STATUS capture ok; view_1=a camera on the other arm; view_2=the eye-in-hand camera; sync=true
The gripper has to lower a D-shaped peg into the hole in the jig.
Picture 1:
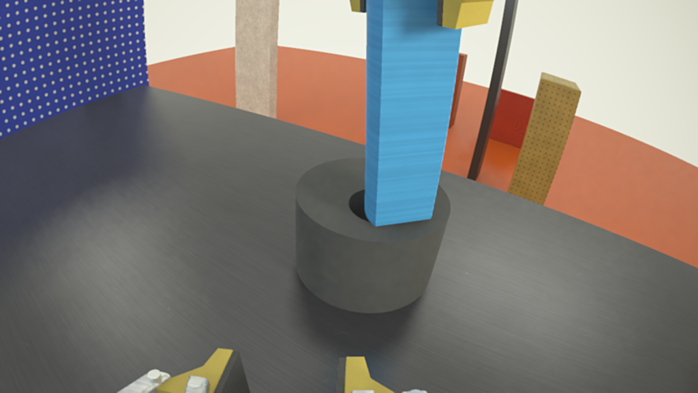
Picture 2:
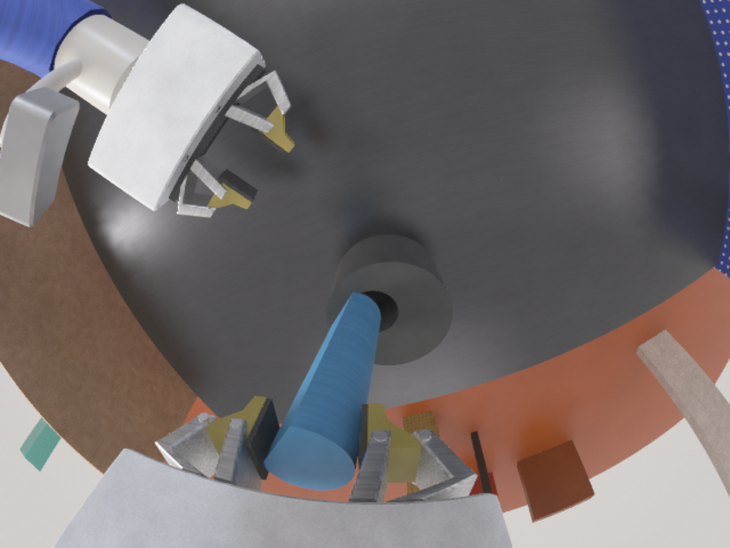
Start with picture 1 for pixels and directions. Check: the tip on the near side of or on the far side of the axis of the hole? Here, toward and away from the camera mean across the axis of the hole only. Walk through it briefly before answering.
Picture 1: tip at (398, 208), hole at (380, 205)
Picture 2: tip at (354, 316), hole at (372, 312)
Let g be the gap along the axis, d the offset away from picture 1's camera, and s the offset to the right in picture 1
s ≈ 10.8 mm
In picture 1 it looks -0.1 mm out along the axis: 0.84 g + 0.54 d - 0.02 s = -0.1
In picture 2 it looks -13.6 mm across the axis (right is positive): 0.64 d - 0.77 s = -13.6
Solving: g = 5.4 mm, d = -8.3 mm
Final answer: Near side
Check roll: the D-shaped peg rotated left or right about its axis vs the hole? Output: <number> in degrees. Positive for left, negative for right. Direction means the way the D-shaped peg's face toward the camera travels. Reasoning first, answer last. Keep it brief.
Across its tip, its midline runs from (365, 212) to (430, 204)
Matched to the hole, that would run from (374, 225) to (420, 193)
So it's rolled about 32° left
Final answer: 32
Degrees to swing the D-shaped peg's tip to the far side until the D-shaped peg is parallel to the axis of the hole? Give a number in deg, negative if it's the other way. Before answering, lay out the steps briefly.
If it were straight, the D-shaped peg would be seen about 57° from end-on
It's seen about 46° from end-on
Its tail end leans 57 - 46 = 11° to the near side, so its tip points to the far side
Final answer: -11
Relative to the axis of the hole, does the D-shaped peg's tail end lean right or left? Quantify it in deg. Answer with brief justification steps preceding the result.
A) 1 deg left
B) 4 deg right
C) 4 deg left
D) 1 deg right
Tip at (398, 208)
50 mm back along its center line: (405, 136)
If it were straight, that would be at (413, 128)
The difference has a component of 6.4 px left
At about 1.98 px/mm, that's 6.4 / 1.98 = 3.2 mm
Its tail end leans asin(3.2 / 50) = 4° that way, so its tip points right
Final answer: C
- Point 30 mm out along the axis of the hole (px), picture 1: (387, 161)
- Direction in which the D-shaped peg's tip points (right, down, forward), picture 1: [0.02, 0.73, 0.68]
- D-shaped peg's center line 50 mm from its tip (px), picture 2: (342, 350)
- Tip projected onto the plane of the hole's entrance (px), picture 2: (355, 313)
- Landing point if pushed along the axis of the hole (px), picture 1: (397, 215)
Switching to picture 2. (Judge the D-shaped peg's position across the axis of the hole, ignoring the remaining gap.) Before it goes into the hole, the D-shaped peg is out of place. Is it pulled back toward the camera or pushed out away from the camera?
Pushed out
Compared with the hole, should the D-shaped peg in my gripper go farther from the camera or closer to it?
It should go closer to the camera.
